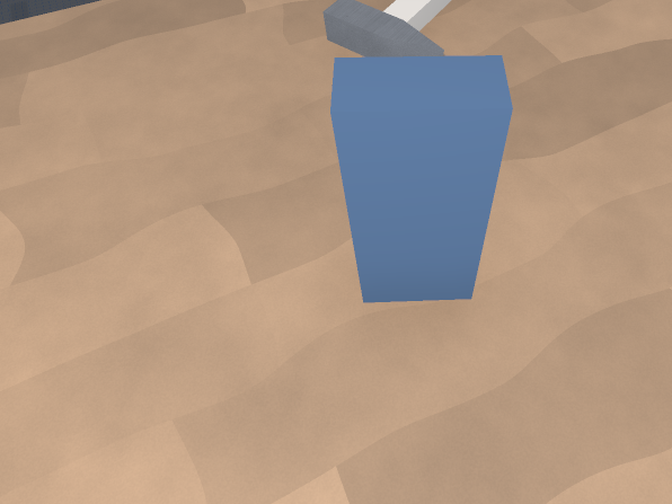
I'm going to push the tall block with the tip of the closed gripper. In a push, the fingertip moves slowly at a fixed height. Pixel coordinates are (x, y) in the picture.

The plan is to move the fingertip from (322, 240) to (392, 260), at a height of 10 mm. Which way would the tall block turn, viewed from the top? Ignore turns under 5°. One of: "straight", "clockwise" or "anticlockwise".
straight

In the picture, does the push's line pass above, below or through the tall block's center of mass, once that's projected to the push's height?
Through it

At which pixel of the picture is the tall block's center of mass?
(418, 204)

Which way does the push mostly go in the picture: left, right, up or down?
right
